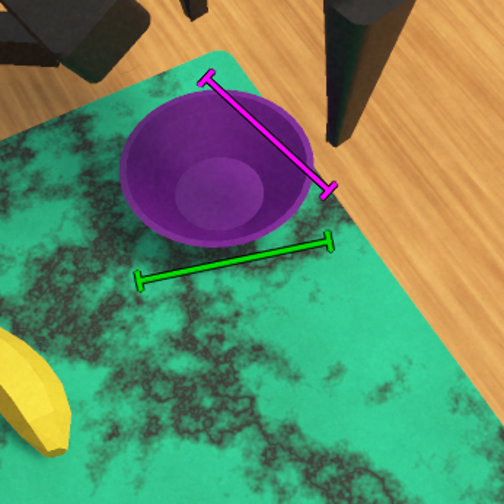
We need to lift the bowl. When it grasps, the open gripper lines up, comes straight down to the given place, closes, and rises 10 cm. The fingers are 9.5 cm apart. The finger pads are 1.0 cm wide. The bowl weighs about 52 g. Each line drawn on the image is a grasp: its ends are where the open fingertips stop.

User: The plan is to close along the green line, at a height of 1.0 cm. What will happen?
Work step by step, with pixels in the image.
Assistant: Open fingertips: (138, 281) and (329, 241)
Way in: clear.
The fingers overlap it by 1.9 cm from their tips.
They meet a corner or a slope.
That's too steep for friction to hold.
Answer: It slips out as the fingers close.
